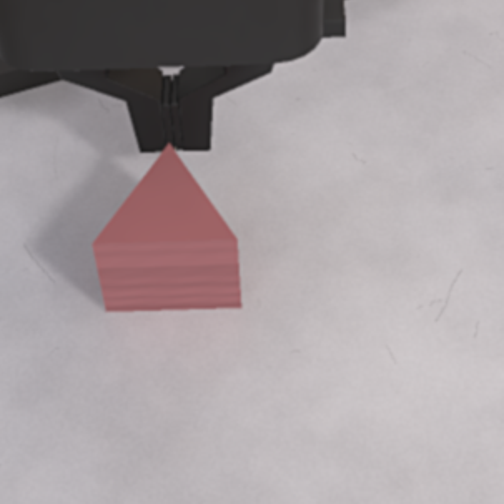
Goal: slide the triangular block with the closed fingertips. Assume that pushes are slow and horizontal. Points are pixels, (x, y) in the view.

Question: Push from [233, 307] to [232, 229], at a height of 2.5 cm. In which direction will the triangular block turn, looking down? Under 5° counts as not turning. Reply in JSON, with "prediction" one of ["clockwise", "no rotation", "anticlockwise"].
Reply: {"prediction": "anticlockwise"}

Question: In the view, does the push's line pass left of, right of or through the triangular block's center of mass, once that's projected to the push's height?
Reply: Right of it

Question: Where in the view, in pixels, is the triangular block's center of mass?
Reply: [170, 242]

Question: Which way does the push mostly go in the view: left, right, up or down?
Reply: up
